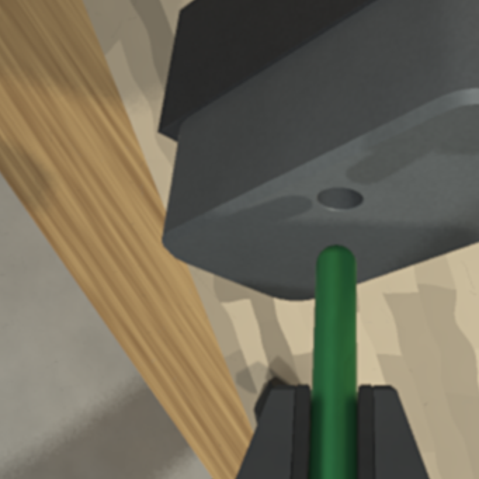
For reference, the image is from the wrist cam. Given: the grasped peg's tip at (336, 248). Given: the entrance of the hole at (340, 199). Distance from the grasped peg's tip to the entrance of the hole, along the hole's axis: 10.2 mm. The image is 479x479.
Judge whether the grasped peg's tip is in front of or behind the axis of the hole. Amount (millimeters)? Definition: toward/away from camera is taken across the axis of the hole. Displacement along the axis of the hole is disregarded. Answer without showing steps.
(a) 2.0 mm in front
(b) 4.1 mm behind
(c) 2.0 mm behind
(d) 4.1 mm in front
d

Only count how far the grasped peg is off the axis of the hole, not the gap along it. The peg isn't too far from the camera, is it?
No, it isn't.

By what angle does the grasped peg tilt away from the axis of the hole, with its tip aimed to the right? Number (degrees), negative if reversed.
-1

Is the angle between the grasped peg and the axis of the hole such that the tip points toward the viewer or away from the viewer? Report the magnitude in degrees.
Away, 9°

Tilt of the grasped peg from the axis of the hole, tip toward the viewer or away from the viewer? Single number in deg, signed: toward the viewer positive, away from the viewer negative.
-9
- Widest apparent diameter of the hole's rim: 46 px
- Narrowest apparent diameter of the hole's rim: 22 px
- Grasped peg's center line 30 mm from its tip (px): (333, 459)
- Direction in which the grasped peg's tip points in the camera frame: [-0.02, -0.79, 0.61]
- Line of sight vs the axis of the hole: 61°
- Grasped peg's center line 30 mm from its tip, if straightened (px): (326, 470)
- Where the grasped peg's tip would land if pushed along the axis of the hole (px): (339, 185)
